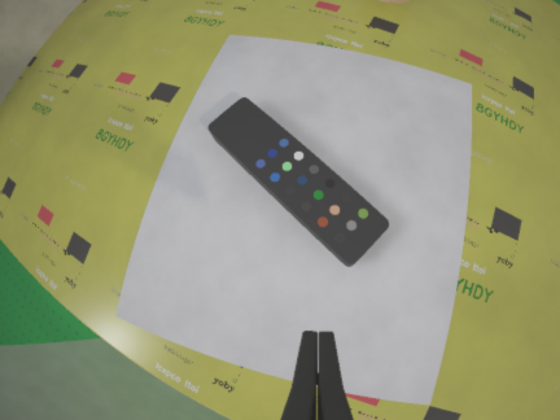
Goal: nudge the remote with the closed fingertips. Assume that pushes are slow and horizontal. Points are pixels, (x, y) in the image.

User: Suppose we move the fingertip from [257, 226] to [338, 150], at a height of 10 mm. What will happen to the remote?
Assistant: It slides, and turns counterclockwise by about 45° (seen from above).
